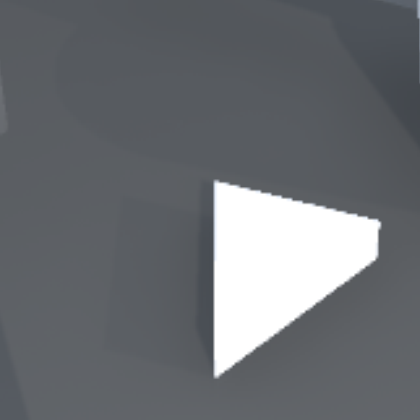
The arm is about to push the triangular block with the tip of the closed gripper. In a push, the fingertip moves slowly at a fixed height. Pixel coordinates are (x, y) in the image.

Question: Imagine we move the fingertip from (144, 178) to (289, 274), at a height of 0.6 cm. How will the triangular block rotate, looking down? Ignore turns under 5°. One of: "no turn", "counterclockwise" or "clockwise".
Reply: clockwise
